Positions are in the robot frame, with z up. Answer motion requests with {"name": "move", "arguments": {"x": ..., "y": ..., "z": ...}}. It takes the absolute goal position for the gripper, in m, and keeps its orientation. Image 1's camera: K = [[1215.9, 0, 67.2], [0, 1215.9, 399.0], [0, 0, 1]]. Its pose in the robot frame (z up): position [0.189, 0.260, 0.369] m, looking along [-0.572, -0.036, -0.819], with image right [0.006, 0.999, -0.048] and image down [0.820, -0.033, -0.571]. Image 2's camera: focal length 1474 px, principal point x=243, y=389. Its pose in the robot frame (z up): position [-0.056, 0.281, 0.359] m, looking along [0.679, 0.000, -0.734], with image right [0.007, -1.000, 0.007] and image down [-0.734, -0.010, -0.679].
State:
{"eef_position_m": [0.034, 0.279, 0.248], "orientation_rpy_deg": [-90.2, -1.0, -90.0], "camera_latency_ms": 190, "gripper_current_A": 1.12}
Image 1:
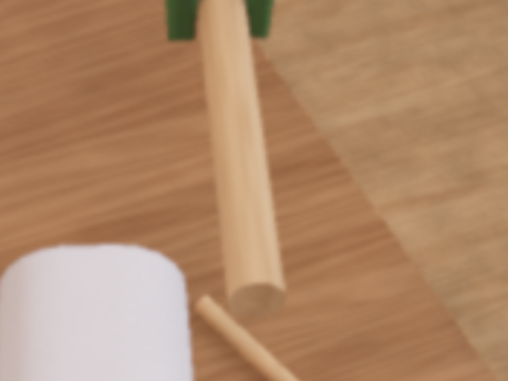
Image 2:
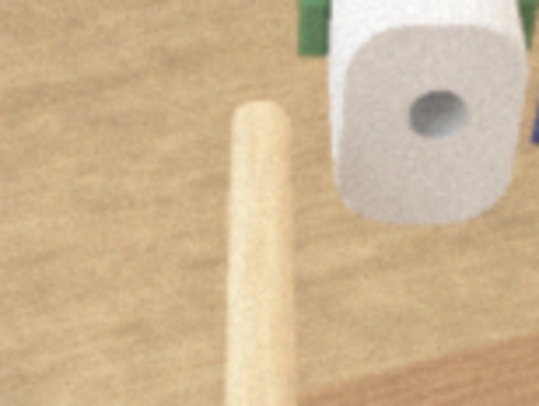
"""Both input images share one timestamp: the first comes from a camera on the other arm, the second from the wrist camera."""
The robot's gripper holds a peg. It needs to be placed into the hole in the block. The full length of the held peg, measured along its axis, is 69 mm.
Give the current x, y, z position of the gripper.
[0.034, 0.279, 0.248]

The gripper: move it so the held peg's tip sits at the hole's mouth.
{"name": "move", "arguments": {"x": 0.036, "y": 0.257, "z": 0.248}}

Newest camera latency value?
190 ms
